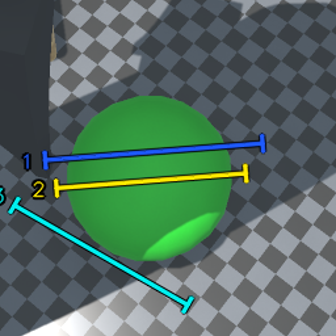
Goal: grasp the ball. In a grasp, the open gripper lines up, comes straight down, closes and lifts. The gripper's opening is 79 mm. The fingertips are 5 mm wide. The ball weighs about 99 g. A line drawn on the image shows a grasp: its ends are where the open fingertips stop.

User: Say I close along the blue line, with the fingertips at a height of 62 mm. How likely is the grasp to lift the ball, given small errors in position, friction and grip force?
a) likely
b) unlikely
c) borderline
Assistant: b
